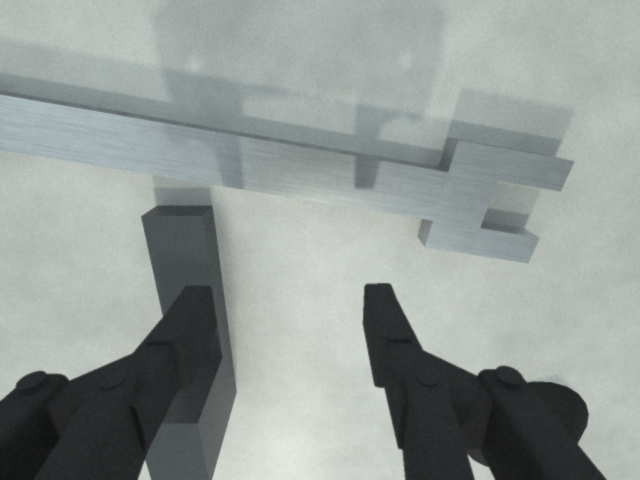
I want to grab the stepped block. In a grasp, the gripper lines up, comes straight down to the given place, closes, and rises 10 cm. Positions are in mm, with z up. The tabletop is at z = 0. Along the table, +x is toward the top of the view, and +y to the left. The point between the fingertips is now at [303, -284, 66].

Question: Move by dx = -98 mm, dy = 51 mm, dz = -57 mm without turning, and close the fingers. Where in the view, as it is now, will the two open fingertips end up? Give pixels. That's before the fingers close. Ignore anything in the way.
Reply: [173, 396] and [251, 396]

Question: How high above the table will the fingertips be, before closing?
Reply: 9 mm

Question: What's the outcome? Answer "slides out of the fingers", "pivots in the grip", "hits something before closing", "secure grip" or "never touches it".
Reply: secure grip

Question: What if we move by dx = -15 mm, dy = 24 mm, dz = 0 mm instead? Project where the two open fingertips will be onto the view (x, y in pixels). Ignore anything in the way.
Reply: [145, 347] and [285, 345]

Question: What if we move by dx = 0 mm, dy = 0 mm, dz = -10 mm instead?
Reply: [224, 288] and [359, 286]
